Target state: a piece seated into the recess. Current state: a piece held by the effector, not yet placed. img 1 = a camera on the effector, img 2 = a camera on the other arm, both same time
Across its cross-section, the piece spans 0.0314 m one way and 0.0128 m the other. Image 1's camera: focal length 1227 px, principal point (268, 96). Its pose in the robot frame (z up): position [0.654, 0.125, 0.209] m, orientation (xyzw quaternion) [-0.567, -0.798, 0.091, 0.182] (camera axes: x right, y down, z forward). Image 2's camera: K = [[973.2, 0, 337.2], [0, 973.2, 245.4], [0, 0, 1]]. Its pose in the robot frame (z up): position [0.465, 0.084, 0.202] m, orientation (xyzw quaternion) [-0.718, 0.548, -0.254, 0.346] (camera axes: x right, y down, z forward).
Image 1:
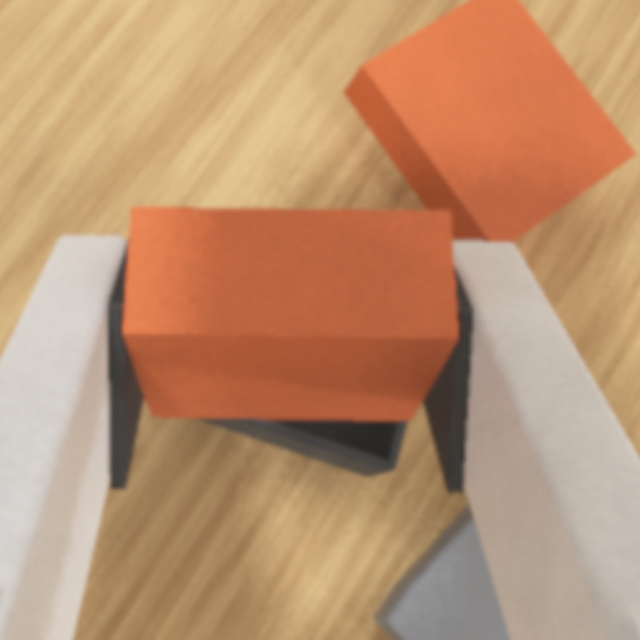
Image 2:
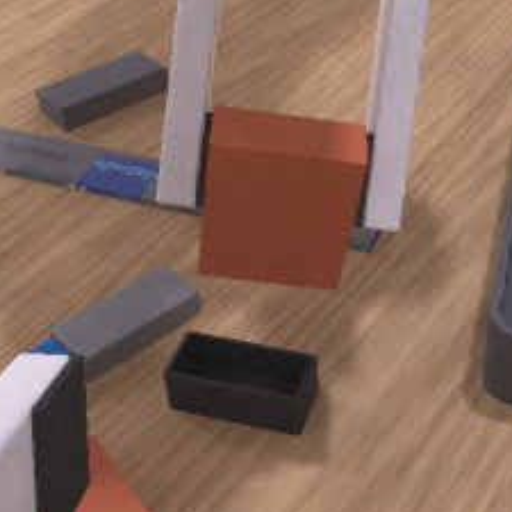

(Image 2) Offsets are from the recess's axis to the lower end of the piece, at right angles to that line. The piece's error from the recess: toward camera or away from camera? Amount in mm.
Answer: Away from camera, 1.6 mm.
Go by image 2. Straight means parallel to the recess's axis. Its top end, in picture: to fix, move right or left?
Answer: left
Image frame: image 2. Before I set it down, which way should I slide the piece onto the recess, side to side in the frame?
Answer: Left
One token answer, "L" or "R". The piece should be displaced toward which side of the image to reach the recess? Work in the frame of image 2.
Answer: L
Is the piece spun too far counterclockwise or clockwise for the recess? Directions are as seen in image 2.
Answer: Counterclockwise
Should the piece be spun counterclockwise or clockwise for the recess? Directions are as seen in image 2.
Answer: Clockwise
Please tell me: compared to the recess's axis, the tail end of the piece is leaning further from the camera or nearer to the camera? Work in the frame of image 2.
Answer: nearer
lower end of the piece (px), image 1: (281, 366)
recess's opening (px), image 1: (299, 381)
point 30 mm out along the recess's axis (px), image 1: (349, 348)
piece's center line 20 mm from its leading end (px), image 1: (286, 321)
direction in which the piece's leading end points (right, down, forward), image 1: [-0.01, 0.45, 0.90]
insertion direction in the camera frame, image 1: [-0.19, 0.35, 0.92]
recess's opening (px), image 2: (240, 364)
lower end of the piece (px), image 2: (269, 262)
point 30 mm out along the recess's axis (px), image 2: (230, 271)
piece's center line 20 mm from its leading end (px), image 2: (279, 197)
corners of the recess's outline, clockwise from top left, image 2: (190, 333), (311, 357), (294, 396), (169, 371)
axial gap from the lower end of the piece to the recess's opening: 30.0 mm
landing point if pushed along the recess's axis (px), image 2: (276, 355)
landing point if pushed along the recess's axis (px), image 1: (240, 397)
